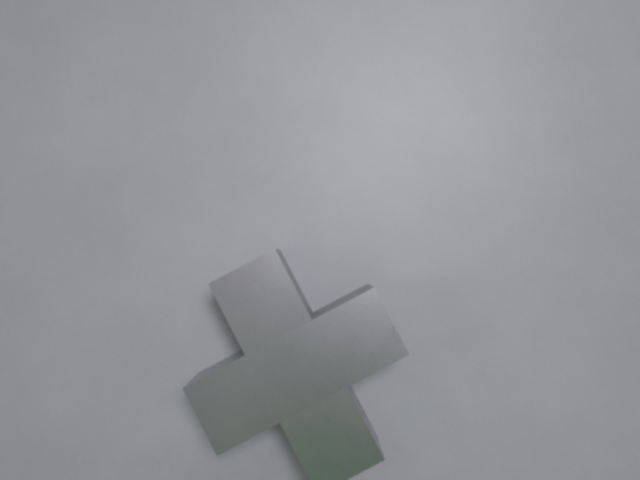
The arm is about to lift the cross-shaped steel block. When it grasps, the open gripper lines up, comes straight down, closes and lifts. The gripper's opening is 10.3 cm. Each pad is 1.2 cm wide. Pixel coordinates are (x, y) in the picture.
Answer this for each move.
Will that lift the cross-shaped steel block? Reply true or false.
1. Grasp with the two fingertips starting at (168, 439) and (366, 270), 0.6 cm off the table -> true
